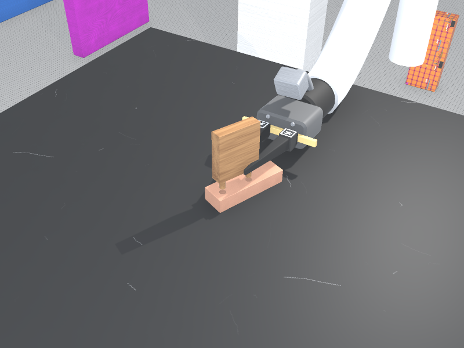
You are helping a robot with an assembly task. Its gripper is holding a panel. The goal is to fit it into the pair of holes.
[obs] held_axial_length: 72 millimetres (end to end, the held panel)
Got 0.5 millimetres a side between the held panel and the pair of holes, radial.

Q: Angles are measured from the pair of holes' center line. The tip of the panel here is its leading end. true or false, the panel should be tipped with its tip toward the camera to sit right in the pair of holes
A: false
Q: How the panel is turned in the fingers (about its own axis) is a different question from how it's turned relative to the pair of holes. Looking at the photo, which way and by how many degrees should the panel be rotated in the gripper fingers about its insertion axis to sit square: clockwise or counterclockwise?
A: counterclockwise, 21°
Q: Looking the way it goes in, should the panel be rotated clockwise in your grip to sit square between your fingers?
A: No
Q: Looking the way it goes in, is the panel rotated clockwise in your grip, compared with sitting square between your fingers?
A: Yes
